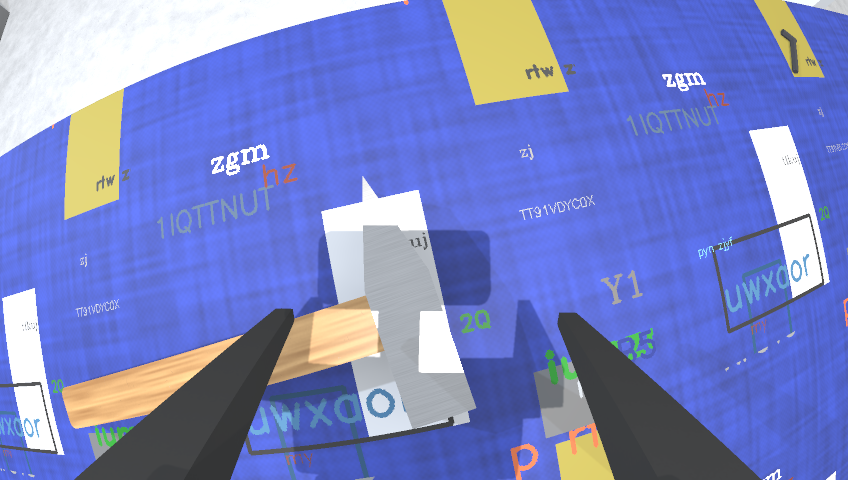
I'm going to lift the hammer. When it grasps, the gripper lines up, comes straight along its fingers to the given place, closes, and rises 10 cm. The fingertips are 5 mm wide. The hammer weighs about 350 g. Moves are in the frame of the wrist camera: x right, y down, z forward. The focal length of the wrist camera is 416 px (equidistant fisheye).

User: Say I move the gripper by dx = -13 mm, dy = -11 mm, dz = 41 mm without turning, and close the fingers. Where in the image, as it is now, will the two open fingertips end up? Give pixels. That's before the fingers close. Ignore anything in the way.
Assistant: [293, 268] and [493, 271]

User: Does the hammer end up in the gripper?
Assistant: Yes

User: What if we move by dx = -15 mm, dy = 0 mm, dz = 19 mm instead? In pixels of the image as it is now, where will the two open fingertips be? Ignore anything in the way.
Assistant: [269, 302] and [496, 308]

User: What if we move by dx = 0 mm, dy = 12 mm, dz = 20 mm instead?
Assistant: [312, 337] and [538, 340]
